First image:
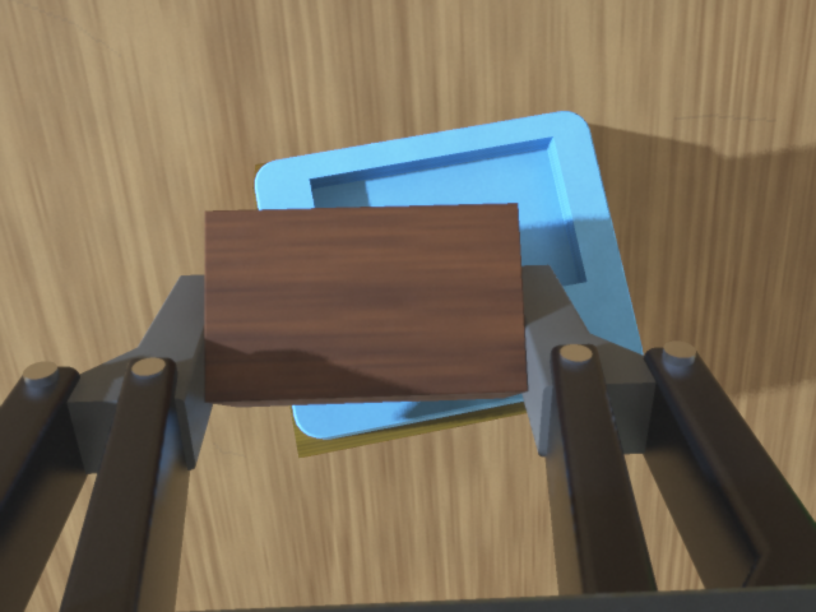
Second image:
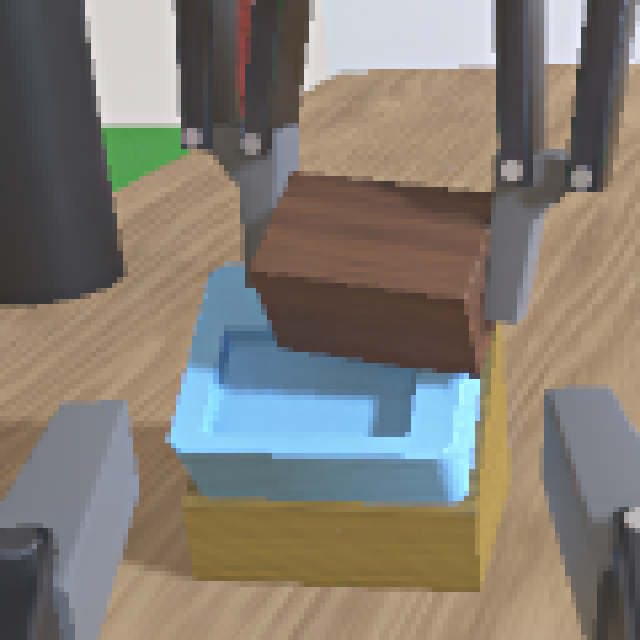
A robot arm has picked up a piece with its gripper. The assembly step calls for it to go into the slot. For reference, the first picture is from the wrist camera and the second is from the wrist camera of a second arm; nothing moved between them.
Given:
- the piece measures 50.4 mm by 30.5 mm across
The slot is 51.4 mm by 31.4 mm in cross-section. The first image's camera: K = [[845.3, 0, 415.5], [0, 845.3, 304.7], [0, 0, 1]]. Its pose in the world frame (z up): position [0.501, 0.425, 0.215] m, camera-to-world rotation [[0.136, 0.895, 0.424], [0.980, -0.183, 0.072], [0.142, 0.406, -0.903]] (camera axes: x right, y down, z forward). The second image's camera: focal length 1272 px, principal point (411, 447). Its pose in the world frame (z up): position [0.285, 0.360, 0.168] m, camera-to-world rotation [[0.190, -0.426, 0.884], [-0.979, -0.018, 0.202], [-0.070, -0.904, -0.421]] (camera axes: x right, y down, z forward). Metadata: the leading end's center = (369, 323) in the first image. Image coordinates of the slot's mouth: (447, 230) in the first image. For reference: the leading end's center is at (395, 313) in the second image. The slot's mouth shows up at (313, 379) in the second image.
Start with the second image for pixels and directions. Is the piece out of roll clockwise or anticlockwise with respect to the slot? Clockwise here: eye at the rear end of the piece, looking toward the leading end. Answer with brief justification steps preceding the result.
Across its leading end, its midline runs from (299, 300) to (495, 327)
Matched to the slot, that would run from (295, 313) to (498, 314)
So it's rolled about 9° clockwise
So: clockwise
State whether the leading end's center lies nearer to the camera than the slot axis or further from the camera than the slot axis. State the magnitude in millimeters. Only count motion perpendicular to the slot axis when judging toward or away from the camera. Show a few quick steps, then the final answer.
The second image: leading end at (395, 313), slot at (313, 379)
The first image: leading end at (369, 323), slot at (447, 230)
Let g be the gap along the axis, d the offset away from the second image's camera, and s the offset to the right in the second image
s ≈ 24.2 mm
In the second image it looks 7.2 mm out along the axis: 0.6 g + 0.8 d - 0.05 s = 7.2
In the first image it looks -21.6 mm out along the axis: 0.27 g - 0.59 d - 0.76 s = -21.6
Solving: g = 4.2 mm, d = 7.4 mm
So: 7.4 mm further
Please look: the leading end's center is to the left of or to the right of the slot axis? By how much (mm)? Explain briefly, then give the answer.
Leading end at (395, 313), slot at (313, 379)
Gap along the axis ≈ 4.3 mm
Pushed straight in, it lands at (398, 324)
Its miss has a component of 98.9 px to the right
Scale that way ≈ 4.09 px/mm
Offset = 98.9 / 4.09 = 24.2 mm
So: 24.2 mm right
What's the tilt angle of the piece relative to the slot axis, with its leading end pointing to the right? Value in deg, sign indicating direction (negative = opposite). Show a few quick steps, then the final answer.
Leading end at (395, 313)
20 mm back along its center line: (381, 260)
If it were straight, that would be at (379, 261)
The difference has a component of 1.9 px to the right
At about 4.34 px/mm, that's 1.9 / 4.34 = 0.4 mm
Its rear end leans asin(0.4 / 20) = 1° that way, so its leading end points to the left
So: -1
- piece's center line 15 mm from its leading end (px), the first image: (367, 313)
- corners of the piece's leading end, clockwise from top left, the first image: (237, 250), (495, 242), (503, 398), (238, 407)
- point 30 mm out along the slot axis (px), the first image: (461, 184)
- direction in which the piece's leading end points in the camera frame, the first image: [-0.03, 0.15, 0.99]
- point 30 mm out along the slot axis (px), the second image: (282, 305)
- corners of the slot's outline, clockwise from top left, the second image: (225, 327), (424, 326), (408, 436), (200, 433)
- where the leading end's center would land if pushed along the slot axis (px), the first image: (369, 326)
